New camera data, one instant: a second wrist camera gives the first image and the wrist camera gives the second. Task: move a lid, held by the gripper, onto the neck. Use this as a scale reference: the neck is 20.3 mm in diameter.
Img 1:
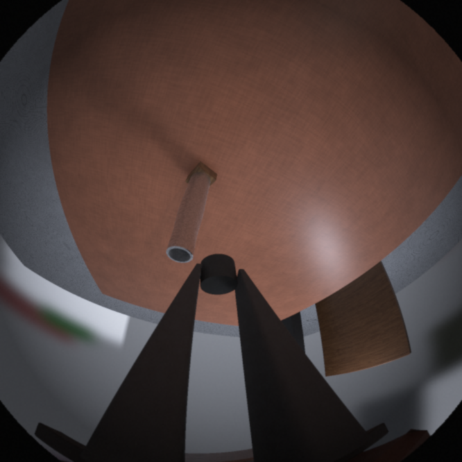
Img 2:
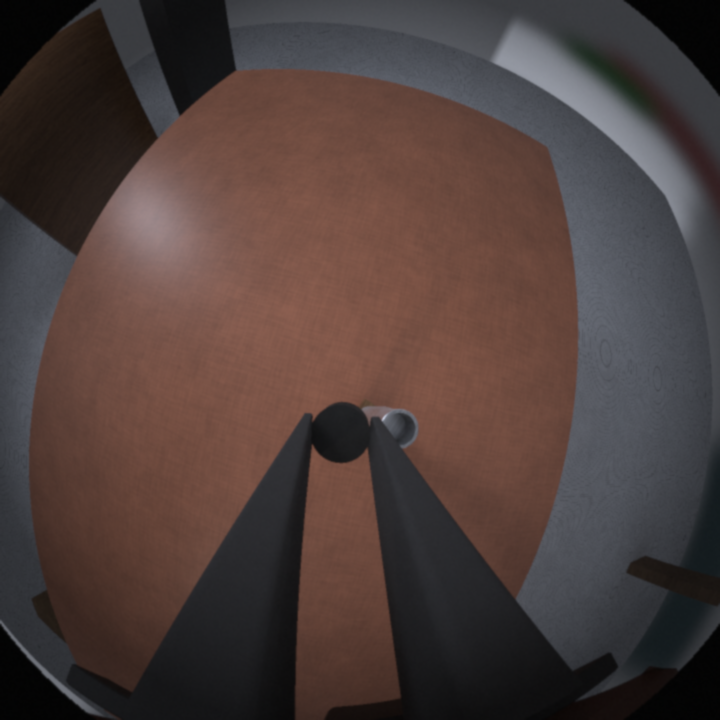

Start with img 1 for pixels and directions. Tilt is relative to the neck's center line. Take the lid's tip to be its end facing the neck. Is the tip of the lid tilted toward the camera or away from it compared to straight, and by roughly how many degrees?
Away from the camera, 6°

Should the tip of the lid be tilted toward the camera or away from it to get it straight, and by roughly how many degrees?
Toward the camera, 6°

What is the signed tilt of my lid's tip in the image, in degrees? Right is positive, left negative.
-6°

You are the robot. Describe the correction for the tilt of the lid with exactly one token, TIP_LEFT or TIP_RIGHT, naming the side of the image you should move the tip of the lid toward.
TIP_RIGHT

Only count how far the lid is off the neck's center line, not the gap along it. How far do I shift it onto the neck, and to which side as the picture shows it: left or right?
28.4 mm to the left

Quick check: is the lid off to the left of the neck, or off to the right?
It's off to the right.
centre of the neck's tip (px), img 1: [179, 255]
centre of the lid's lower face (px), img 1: [217, 264]
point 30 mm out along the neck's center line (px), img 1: [170, 293]
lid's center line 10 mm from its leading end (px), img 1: [218, 276]
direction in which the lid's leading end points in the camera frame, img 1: [-0.10, -0.66, 0.74]
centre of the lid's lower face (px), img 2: [342, 427]
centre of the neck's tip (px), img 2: [399, 429]
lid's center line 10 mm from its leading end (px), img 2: [341, 431]
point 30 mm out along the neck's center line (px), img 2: [418, 434]
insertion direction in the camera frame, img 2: [-0.11, 0.16, 0.98]
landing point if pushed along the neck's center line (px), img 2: [342, 427]
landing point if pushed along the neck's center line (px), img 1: [217, 261]

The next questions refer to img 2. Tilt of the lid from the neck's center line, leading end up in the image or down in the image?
up

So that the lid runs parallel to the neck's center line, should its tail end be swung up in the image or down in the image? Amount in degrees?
5° up
